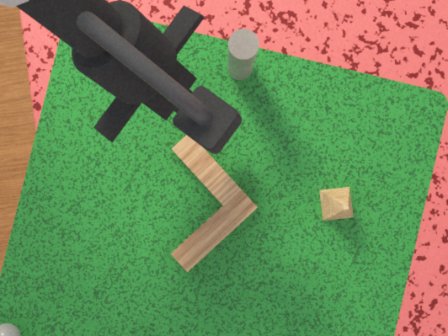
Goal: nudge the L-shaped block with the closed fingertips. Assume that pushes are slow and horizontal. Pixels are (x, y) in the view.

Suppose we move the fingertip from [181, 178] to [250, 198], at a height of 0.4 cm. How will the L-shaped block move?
It slides, and turns clockwise by about 50° (seen from above).
